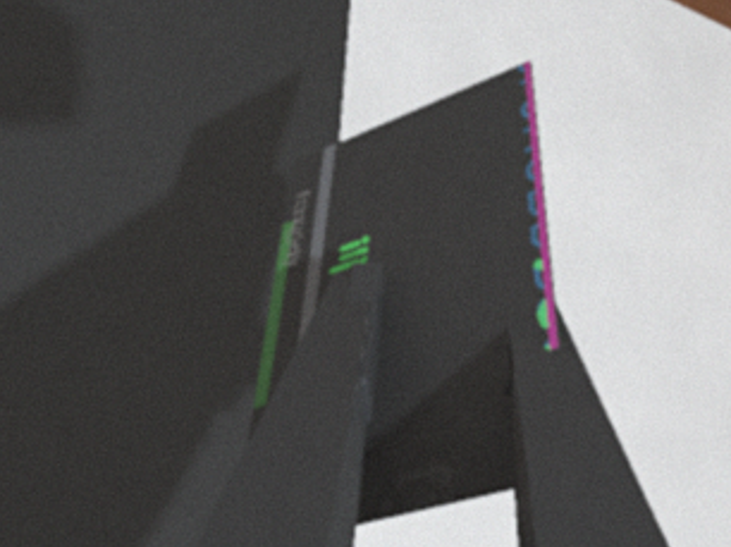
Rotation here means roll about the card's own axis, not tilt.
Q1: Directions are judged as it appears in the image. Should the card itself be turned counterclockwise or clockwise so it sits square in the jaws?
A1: Clockwise
